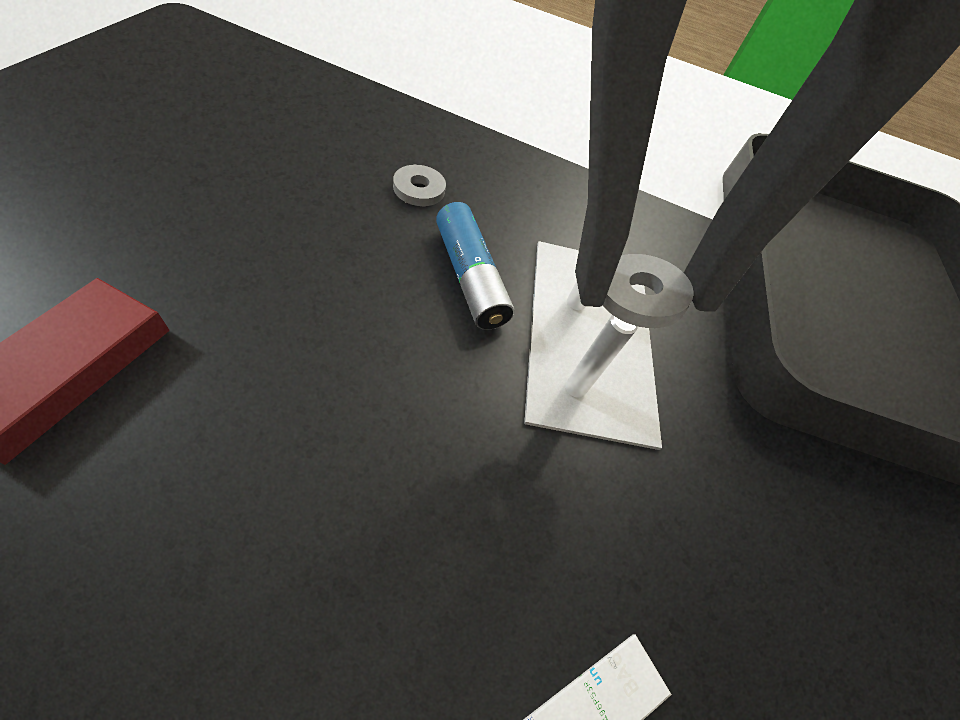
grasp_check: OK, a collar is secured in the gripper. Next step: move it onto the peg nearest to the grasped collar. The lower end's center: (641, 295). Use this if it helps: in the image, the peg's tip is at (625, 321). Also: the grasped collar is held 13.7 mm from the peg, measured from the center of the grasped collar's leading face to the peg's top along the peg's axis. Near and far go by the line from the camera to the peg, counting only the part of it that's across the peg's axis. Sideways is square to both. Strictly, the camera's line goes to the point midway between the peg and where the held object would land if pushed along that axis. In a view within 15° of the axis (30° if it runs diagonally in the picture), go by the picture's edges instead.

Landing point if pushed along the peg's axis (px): (622, 321)
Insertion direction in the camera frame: [-0.18, 0.53, 0.83]
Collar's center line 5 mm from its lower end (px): (646, 283)
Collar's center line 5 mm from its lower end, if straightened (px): (648, 285)
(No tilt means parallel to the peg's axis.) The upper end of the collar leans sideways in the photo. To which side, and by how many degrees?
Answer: Left, 10°
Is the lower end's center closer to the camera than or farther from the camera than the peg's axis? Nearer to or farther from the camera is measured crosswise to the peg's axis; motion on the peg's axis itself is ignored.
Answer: Closer
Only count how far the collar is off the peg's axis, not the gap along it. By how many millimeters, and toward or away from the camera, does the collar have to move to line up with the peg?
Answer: 1.1 mm away from the camera.
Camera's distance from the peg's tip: 16.4 cm
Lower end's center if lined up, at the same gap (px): (644, 295)
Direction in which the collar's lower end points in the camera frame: [-0.03, 0.62, 0.79]
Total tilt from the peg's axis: 10°
